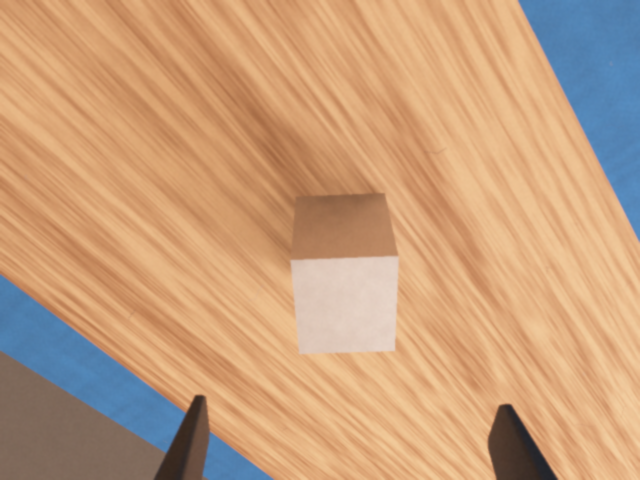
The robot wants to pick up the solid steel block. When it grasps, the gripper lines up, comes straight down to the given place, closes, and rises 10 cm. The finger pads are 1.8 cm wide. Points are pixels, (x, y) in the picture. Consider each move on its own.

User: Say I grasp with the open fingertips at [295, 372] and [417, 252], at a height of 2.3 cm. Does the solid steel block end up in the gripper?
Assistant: No.

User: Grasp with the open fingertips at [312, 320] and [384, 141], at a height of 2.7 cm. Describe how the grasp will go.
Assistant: A finger hits the solid steel block on the way in.

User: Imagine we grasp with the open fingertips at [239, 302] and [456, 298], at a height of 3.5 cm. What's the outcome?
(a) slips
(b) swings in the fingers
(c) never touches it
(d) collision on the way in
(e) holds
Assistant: e

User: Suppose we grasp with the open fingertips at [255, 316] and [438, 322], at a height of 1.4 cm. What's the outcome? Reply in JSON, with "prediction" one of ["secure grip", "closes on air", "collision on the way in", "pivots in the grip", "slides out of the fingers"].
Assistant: {"prediction": "slides out of the fingers"}

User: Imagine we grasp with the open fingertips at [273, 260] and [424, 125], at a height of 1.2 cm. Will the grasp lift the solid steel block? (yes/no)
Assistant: no

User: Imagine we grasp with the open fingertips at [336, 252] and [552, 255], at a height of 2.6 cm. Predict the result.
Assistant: A finger hits the solid steel block on the way in.

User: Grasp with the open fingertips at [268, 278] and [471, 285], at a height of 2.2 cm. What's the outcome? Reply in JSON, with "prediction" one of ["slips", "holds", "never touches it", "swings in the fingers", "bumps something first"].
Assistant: {"prediction": "holds"}

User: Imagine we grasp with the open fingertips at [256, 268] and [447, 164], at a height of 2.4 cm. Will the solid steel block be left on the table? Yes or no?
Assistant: Yes

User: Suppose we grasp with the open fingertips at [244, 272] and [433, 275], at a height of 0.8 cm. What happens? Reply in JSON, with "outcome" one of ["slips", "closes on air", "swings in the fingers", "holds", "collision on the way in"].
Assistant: {"outcome": "holds"}

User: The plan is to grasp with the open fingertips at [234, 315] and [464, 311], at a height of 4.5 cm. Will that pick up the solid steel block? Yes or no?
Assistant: No
